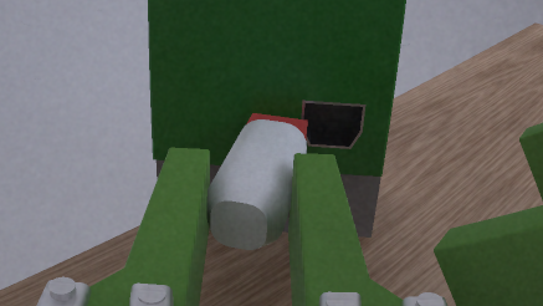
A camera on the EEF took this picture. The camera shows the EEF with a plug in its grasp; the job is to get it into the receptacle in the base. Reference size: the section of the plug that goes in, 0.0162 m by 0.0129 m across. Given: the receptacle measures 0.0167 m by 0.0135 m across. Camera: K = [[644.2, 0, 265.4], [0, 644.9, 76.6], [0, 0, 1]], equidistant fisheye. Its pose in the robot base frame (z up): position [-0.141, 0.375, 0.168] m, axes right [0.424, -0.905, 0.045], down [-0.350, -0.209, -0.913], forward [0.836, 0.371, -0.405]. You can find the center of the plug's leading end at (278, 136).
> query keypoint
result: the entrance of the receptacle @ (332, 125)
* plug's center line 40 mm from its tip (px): (246, 208)
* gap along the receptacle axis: 2 mm
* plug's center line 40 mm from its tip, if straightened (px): (270, 216)

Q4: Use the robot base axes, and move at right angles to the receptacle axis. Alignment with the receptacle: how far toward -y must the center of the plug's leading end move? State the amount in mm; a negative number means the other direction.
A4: 14

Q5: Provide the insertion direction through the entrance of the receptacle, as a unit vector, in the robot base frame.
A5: [0.93, 0.36, 0.00]

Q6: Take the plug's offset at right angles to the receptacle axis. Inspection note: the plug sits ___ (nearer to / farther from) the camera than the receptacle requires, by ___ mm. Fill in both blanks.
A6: Farther from, 3 mm

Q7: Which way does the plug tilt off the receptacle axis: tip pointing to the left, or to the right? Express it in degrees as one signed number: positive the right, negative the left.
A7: 8

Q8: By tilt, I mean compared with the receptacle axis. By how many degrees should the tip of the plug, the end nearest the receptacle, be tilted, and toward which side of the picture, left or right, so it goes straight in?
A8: 8° to the left

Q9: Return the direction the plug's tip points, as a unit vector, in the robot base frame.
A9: [0.97, 0.22, -0.04]

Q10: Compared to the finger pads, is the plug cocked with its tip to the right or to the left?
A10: right

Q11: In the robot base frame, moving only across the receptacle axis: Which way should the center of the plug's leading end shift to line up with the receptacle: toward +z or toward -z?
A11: +z

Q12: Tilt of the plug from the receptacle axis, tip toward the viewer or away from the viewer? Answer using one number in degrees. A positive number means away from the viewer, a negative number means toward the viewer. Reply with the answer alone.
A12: 3

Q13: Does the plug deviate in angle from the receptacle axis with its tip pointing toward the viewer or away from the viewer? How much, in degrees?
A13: away, 3°
